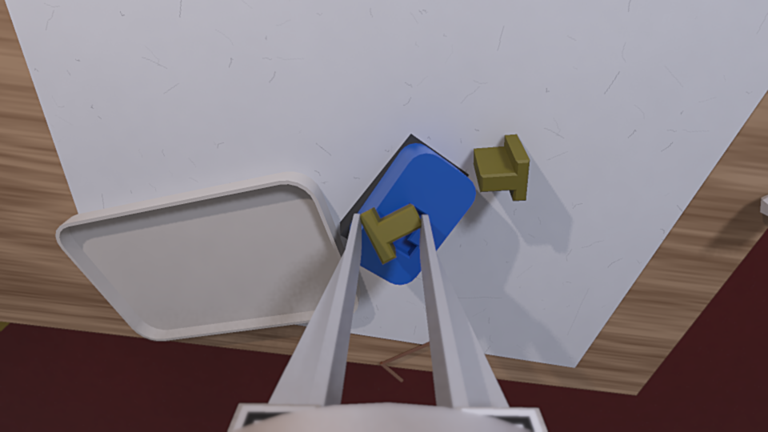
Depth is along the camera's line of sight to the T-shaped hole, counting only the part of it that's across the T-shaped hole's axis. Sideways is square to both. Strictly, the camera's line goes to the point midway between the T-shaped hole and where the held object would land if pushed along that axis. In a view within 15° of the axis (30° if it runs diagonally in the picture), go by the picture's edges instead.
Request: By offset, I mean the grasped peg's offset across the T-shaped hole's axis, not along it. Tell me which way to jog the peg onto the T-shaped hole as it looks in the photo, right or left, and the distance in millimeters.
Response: Right, 4 millimeters
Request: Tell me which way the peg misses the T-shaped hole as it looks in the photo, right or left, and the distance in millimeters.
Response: Left, 4 millimeters
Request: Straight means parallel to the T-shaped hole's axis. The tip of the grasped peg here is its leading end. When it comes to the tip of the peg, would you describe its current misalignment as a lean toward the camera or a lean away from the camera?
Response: Away
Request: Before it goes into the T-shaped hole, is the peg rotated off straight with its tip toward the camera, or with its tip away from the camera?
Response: It's rotated with its tip away from the camera.
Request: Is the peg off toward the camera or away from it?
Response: toward
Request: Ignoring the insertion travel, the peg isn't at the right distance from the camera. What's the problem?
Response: It's too close to the camera.
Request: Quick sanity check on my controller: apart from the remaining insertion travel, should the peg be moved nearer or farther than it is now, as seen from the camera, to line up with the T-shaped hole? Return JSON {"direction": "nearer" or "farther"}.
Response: {"direction": "farther"}
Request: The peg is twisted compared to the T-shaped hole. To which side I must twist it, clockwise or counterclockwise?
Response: Counterclockwise
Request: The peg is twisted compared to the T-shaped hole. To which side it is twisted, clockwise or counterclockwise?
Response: Clockwise
